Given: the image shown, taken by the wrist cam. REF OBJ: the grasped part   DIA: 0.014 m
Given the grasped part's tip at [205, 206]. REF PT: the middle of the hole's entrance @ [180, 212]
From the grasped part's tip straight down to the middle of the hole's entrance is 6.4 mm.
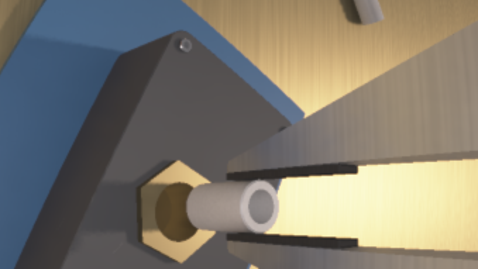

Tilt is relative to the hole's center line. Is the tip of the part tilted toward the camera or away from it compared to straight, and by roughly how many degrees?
Away from the camera, 3°
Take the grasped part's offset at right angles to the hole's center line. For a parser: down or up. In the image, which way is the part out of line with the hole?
up
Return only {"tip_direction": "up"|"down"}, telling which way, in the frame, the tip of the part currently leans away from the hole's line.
{"tip_direction": "down"}
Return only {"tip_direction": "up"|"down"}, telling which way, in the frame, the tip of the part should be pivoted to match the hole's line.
{"tip_direction": "up"}
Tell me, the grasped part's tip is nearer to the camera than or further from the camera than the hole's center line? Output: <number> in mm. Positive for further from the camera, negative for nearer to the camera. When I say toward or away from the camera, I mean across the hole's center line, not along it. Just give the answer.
4.7
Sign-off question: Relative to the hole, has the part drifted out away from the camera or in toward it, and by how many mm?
Out away from the camera, 4.7 mm
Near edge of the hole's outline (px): [155, 210]
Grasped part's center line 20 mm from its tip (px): [250, 206]
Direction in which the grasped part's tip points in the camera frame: [-0.57, 0.00, 0.82]
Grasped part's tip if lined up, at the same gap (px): [193, 212]
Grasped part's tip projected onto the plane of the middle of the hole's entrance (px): [192, 206]
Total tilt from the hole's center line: 3°
